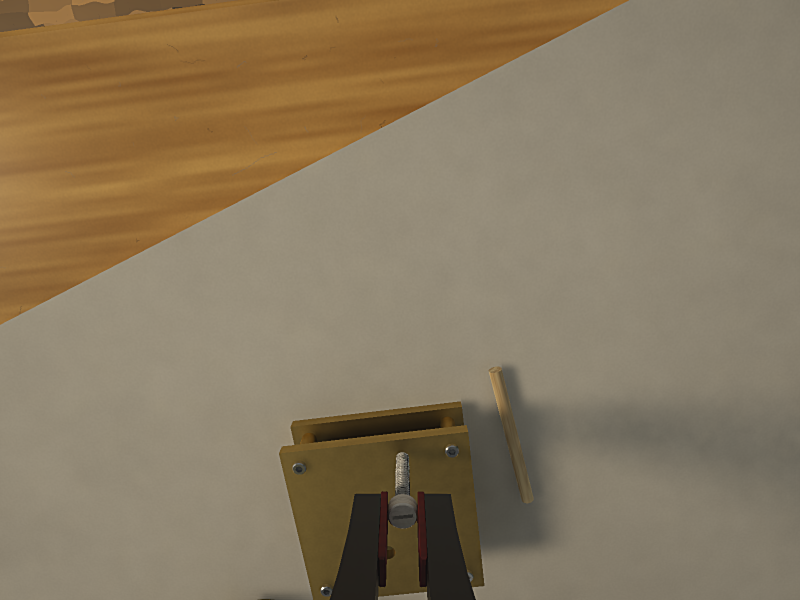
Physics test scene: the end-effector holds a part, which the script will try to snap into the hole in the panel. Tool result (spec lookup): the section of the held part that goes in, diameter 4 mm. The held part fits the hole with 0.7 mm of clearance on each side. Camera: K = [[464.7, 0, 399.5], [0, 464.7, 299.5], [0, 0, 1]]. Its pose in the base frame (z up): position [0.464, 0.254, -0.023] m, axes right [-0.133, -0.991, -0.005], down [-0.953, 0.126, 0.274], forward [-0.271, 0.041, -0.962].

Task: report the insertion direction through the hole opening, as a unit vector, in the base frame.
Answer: [0.00, 0.00, -1.00]
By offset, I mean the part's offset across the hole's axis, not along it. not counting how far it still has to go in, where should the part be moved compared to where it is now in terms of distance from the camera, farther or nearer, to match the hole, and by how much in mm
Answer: farther, 37.4 mm
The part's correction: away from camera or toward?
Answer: Away from the camera.
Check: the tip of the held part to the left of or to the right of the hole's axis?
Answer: right
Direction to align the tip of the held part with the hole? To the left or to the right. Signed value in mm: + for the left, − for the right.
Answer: 4.1
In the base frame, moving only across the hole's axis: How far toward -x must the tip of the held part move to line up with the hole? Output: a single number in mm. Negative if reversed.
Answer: 36.4
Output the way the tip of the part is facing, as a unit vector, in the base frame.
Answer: [-0.02, 0.00, -1.00]
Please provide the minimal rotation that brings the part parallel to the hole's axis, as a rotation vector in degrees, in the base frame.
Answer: [0, -1, 0]
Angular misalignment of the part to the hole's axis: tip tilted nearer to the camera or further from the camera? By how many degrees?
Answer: further, 1 degree
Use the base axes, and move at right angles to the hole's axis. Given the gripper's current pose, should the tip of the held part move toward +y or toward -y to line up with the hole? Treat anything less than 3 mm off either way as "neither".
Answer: +y
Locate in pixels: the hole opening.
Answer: x=387, y=552
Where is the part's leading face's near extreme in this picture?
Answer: x=402, y=451
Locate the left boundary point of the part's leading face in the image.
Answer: x=396, y=457
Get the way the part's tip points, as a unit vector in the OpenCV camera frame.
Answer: [0.00, -0.25, 0.97]
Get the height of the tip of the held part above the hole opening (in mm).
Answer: 2.2 mm
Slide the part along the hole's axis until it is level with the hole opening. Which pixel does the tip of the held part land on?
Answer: x=402, y=453
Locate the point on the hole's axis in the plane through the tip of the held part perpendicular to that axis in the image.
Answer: x=387, y=558
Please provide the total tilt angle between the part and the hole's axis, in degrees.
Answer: 1 degree
